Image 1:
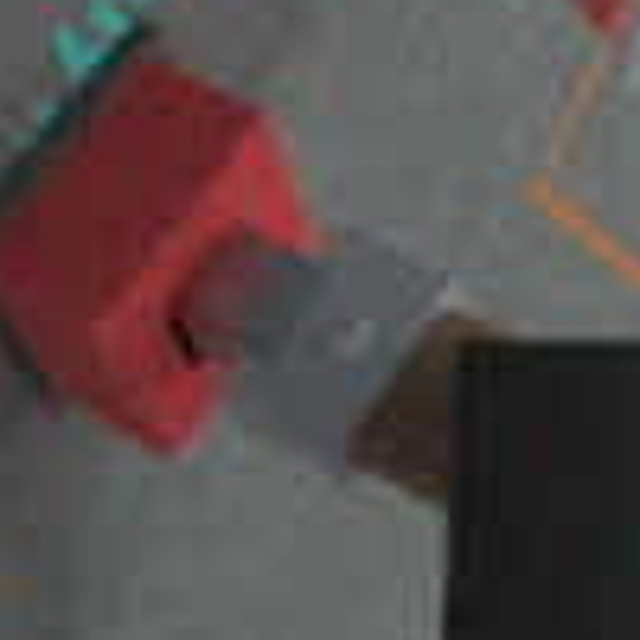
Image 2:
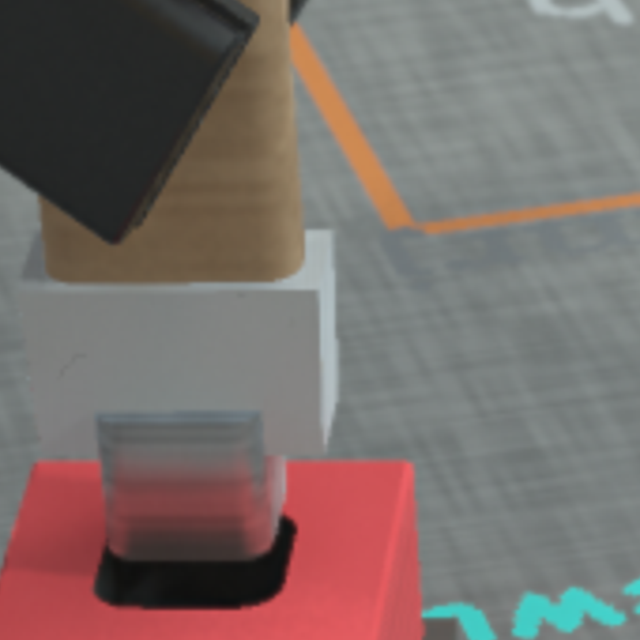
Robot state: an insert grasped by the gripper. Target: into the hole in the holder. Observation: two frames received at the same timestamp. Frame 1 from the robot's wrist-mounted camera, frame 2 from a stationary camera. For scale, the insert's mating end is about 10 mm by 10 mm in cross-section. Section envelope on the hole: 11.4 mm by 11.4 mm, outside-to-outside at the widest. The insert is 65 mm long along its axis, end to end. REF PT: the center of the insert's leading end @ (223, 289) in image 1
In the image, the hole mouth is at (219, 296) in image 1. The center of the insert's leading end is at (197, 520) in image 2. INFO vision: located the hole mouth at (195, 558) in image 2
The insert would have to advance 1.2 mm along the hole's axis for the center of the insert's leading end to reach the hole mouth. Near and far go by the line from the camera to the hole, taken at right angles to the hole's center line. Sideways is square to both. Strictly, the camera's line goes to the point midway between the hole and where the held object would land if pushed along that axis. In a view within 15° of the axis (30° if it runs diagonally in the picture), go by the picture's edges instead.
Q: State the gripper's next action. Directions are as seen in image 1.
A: Shift the insert 0.7 mm toward the bottom of the picture and 2.3 mm to the far side. Then guide it straight in.
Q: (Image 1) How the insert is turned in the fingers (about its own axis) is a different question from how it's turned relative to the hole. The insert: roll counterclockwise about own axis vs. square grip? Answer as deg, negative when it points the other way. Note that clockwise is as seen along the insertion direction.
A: 16
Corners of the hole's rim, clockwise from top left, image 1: (243, 210), (273, 278), (195, 379), (160, 315)
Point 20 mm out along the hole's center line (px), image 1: (423, 404)
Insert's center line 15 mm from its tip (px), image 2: (178, 297)
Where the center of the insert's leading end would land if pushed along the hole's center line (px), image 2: (199, 537)
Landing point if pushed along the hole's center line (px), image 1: (211, 283)
